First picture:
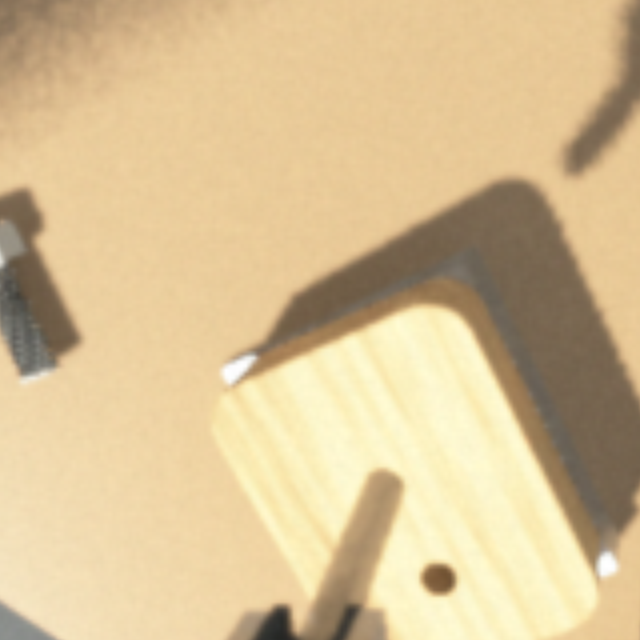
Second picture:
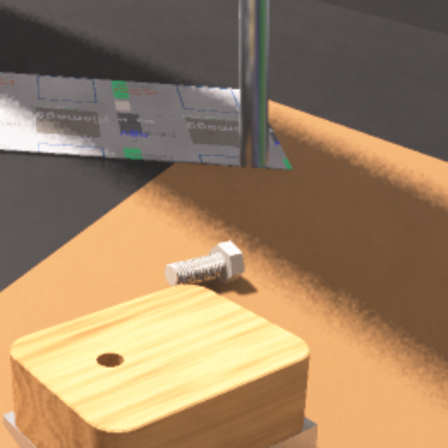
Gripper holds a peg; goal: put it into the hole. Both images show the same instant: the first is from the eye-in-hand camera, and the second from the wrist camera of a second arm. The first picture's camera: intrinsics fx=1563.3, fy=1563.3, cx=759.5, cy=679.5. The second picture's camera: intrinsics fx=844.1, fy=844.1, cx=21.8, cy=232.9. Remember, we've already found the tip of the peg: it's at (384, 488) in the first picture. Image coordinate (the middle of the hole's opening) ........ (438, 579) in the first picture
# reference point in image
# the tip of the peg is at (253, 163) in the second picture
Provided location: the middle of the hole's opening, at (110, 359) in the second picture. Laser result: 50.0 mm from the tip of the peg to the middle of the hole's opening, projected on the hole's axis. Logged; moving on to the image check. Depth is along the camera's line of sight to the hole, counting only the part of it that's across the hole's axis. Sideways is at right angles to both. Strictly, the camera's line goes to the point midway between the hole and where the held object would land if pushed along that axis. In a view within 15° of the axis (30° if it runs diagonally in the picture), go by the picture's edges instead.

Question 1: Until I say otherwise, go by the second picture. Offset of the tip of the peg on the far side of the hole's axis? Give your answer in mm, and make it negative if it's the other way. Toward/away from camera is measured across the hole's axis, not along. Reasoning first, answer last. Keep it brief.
The second picture: tip at (253, 163), hole at (110, 359)
The first picture: tip at (384, 488), hole at (438, 579)
Let g be the gap along the axis, d the offset away from the second picture's camera, and s the offset to the right in the second picture
s ≈ 34.0 mm
In the second picture it looks 46.3 mm out along the axis: 0.86 g + 0.52 d - 0.05 s = 46.3
In the first picture it looks -11.7 mm across the axis (right is positive): -1.0 d - 0.05 s = -11.7
Solving: g = 49.8 mm, d = 10.0 mm
Final answer: 10.0
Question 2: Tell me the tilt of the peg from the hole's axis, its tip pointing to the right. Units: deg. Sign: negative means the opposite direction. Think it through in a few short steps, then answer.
Tip at (253, 163)
30 mm back along its center line: (254, 36)
If it were straight, that would be at (260, 35)
The difference has a component of 6.9 px to the left
At about 4.61 px/mm, that's 6.9 / 4.61 = 1.5 mm
Its rear end leans asin(1.5 / 30) = 3° that way, so its tip points to the right
Final answer: 3
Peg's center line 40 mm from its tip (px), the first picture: (338, 605)
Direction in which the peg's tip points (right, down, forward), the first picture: [-0.06, -0.48, 0.87]
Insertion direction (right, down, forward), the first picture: [-0.07, -0.44, 0.90]
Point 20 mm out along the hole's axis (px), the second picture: (109, 290)
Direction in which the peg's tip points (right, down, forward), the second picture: [0.10, 0.92, 0.38]
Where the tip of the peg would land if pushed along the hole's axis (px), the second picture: (244, 346)
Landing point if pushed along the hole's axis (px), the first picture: (426, 396)
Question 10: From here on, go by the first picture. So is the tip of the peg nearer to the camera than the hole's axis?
Yes
